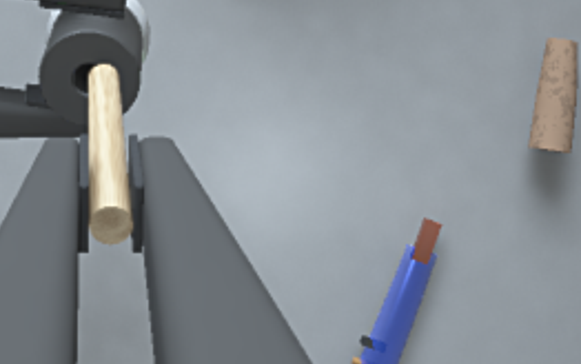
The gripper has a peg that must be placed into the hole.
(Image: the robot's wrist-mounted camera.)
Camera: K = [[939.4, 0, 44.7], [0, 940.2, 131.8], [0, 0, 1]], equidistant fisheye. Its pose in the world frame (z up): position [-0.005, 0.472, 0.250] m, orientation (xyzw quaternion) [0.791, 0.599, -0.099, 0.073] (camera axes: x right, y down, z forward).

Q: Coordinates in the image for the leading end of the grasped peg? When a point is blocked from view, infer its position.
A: (103, 78)

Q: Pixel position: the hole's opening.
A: (89, 79)

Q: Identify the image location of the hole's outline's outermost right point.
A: (105, 82)

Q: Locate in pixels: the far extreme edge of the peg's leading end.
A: (101, 93)

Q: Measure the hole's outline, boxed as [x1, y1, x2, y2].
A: [73, 64, 105, 94]

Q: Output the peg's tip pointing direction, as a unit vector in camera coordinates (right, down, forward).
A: [0.04, -0.38, 0.93]

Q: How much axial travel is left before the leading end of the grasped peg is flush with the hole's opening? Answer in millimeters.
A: 3.4 mm

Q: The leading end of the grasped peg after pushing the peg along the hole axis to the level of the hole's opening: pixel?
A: (104, 73)

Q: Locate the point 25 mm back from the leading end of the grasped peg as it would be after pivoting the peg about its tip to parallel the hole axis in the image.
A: (95, 128)

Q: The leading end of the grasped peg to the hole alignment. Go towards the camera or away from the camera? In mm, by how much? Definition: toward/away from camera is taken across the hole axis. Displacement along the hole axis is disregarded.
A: 1.9 mm away

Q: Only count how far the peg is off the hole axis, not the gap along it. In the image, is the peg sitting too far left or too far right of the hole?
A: Right

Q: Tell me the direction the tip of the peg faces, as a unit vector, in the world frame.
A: [-0.41, -0.08, -0.91]

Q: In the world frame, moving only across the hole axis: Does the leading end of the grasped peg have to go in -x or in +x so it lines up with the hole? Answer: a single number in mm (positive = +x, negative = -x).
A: 0.3

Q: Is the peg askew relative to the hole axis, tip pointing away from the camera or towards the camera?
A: away

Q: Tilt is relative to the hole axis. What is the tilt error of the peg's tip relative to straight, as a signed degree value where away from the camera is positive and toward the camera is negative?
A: +2°

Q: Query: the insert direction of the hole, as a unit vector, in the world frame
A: [-0.41, 0.00, -0.91]

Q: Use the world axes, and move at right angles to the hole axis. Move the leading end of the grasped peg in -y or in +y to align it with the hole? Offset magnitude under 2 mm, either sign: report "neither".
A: -y
